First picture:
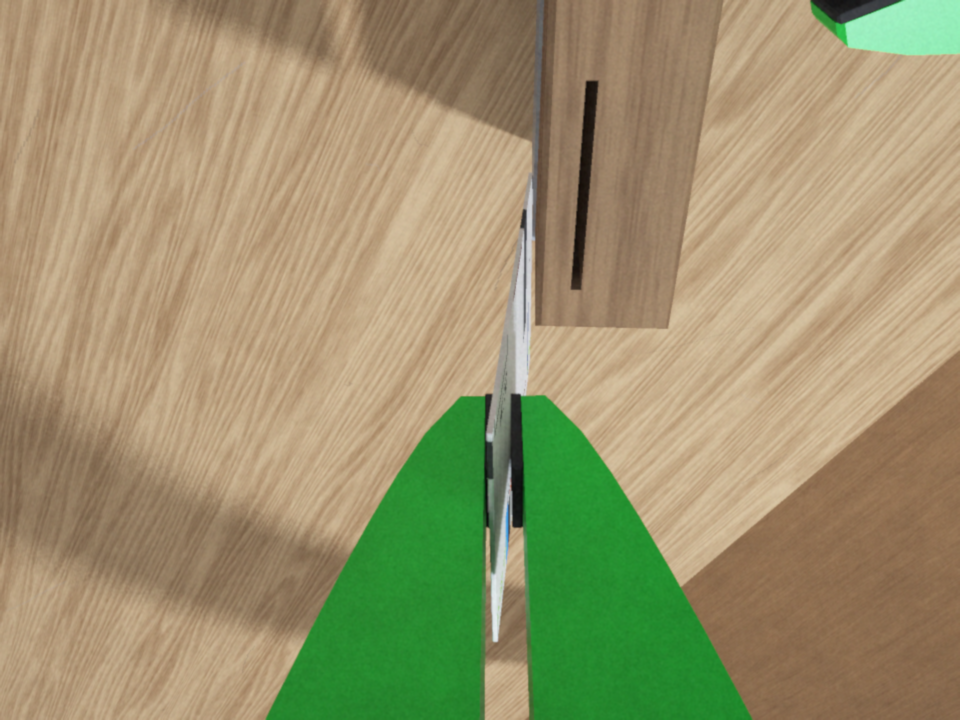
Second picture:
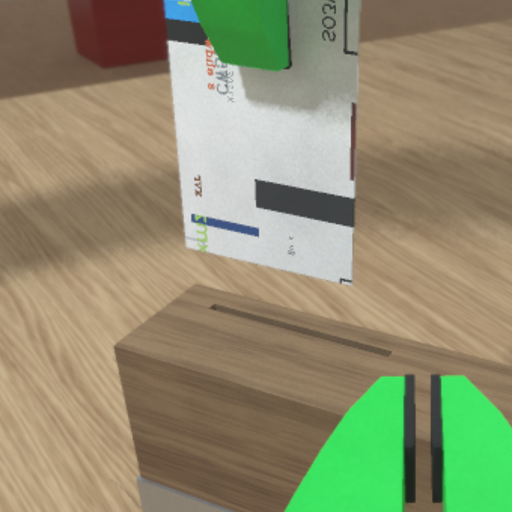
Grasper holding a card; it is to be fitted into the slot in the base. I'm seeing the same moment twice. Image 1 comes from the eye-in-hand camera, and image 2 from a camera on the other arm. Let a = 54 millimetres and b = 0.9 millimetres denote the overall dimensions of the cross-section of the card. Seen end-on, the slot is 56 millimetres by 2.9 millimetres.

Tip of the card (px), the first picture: (529, 272)
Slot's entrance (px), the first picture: (583, 194)
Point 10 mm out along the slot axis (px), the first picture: (585, 214)
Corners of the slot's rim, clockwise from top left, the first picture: (585, 80), (598, 80), (581, 290), (570, 289)
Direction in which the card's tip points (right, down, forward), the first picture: [0.12, -0.62, 0.77]
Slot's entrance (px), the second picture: (297, 329)
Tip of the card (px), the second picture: (266, 265)
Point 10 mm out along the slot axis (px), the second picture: (295, 297)
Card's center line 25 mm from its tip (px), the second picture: (263, 182)
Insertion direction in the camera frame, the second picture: [-0.03, 0.83, 0.56]
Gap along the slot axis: 9.6 mm
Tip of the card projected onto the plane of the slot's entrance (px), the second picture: (268, 294)
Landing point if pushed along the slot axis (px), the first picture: (529, 252)
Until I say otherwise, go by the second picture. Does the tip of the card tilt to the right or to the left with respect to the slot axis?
Left
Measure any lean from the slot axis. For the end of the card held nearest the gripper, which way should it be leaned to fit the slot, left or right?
left
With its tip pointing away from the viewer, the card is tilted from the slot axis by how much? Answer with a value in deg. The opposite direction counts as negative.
-3
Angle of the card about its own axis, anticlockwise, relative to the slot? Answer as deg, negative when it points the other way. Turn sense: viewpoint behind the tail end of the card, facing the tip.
1
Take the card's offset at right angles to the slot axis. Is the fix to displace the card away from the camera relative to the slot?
No
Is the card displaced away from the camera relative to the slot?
Yes
